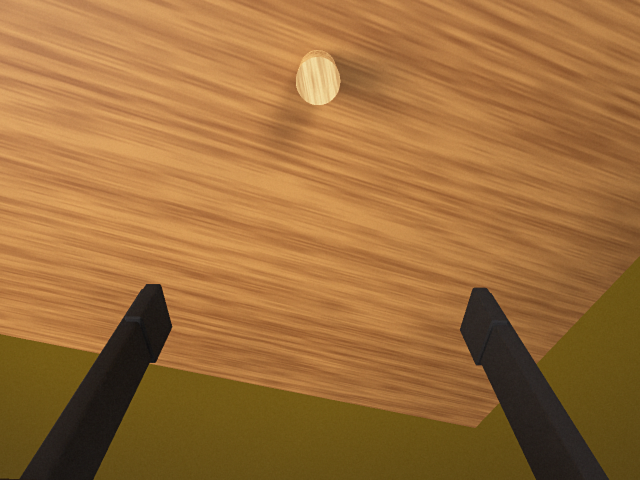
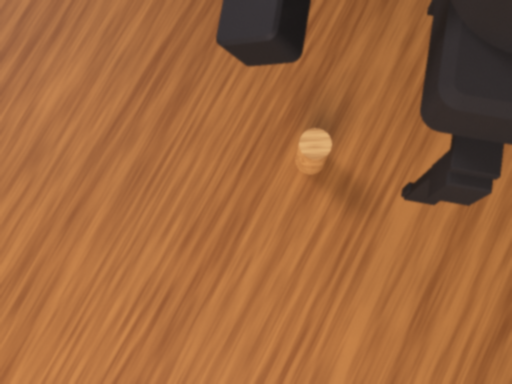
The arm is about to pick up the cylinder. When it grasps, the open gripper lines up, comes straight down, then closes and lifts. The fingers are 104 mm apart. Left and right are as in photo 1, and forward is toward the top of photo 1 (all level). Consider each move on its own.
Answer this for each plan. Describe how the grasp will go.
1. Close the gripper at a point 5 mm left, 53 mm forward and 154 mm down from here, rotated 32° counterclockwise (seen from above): It's held firmly, and lifts cleanly.
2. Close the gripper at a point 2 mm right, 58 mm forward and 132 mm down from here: It's held firmly, and lifts cleanly.
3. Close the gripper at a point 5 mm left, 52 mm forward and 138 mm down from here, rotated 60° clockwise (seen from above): It's held firmly, and lifts cleanly.
